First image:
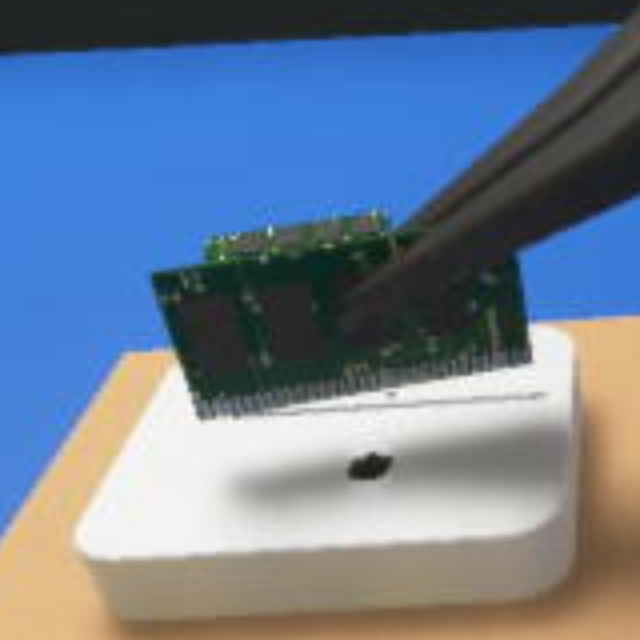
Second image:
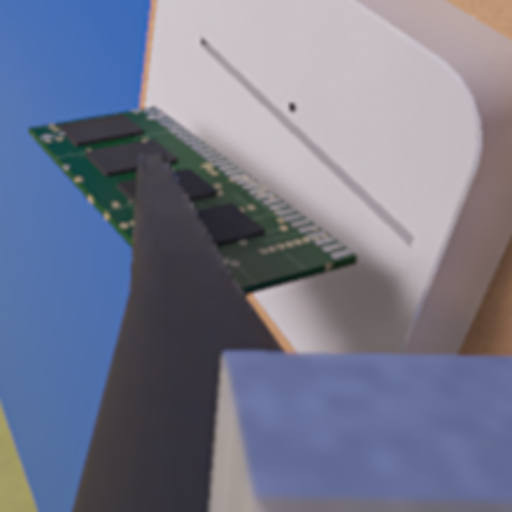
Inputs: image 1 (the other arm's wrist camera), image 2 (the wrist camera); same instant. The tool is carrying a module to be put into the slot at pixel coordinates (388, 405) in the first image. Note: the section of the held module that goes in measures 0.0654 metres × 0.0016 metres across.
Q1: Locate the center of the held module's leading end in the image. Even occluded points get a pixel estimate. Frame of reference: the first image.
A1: [369, 391]
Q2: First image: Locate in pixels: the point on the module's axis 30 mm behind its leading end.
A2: [334, 246]
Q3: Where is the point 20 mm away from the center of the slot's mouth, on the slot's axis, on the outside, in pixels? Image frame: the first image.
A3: [367, 320]
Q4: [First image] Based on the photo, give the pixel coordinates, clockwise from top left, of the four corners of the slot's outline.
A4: [236, 413], [544, 392], [544, 398], [232, 419]
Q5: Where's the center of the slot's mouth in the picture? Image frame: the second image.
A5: [289, 124]
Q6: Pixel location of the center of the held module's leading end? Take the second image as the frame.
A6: [238, 170]
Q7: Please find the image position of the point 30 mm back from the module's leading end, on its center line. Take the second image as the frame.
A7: [95, 201]
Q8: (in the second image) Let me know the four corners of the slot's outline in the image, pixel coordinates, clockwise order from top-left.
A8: [202, 36], [412, 234], [408, 245], [200, 46]
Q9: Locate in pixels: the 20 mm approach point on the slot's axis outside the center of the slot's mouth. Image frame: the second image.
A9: [196, 146]
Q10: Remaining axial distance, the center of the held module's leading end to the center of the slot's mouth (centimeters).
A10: 0.92 cm
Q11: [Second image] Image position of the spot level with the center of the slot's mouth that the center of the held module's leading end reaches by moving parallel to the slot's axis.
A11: [279, 160]
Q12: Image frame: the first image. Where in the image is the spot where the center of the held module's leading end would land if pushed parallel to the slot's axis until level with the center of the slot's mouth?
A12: [378, 430]
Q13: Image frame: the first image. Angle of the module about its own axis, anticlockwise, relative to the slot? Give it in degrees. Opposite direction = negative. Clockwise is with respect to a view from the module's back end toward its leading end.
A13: 12
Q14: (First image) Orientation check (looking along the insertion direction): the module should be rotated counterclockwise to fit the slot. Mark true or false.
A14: False
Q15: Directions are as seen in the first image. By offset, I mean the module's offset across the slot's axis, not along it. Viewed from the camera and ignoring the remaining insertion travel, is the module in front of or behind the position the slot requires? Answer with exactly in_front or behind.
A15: in_front
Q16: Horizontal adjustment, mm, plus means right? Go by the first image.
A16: 3.0 mm
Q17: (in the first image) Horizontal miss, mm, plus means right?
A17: -3.0 mm
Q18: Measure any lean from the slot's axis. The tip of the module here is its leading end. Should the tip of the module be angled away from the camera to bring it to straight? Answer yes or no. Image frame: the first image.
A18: yes
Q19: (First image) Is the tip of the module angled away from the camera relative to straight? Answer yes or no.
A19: no
